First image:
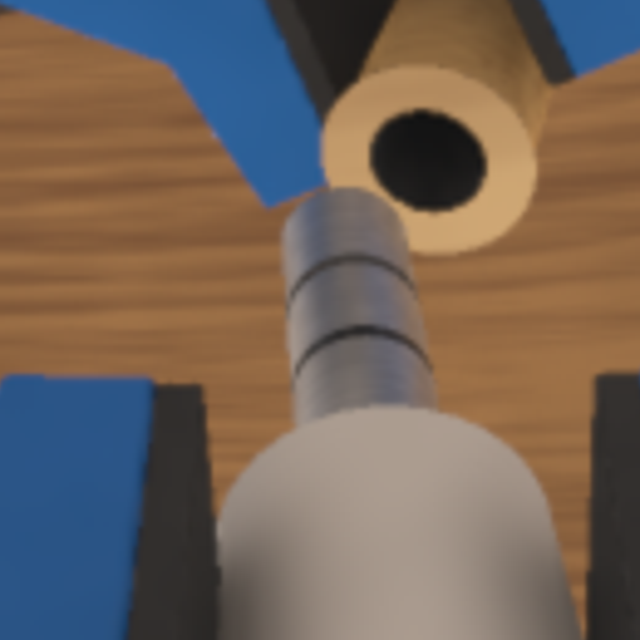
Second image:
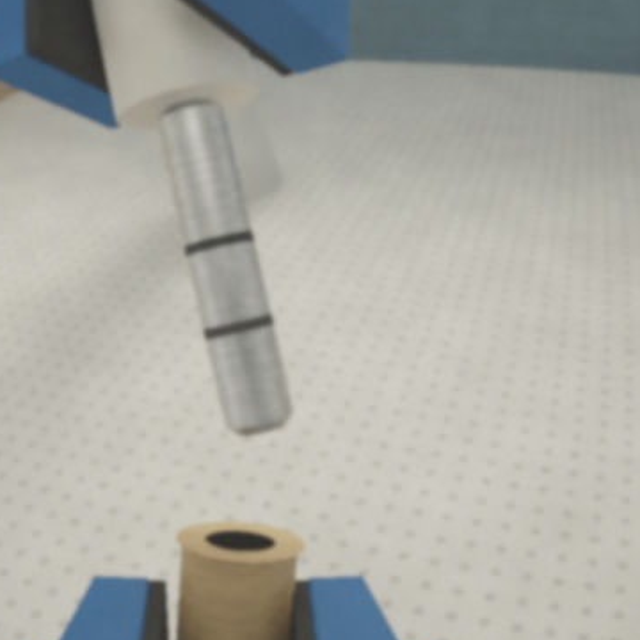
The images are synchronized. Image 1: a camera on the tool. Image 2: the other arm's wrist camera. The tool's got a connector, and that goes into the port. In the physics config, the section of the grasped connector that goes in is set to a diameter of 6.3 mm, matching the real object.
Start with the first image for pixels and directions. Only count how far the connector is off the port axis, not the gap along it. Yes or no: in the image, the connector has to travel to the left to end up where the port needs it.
No
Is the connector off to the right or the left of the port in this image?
The left
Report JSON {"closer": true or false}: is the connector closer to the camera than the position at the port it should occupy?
{"closer": true}
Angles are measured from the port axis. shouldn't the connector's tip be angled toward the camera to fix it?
yes
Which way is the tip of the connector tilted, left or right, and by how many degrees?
Left, 12.7 degrees
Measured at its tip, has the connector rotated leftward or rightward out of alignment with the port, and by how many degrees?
Leftward, 12.7°
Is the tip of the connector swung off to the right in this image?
No.
